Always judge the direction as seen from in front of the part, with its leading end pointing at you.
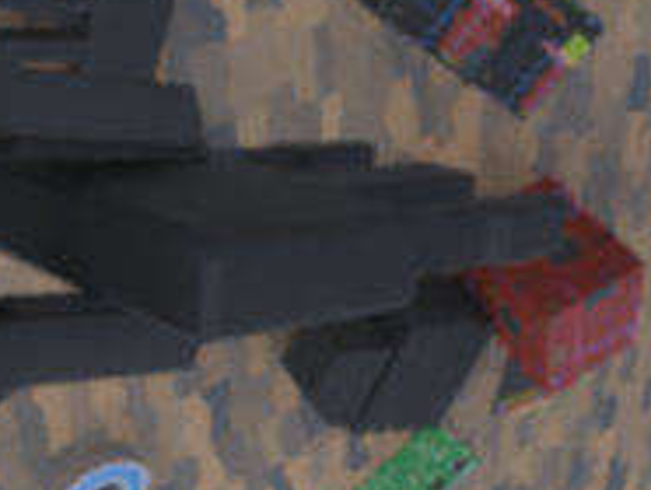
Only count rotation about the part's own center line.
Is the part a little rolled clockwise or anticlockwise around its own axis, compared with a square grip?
anticlockwise
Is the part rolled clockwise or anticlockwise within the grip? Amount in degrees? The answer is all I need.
anticlockwise, 13 degrees
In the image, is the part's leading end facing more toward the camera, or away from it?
away
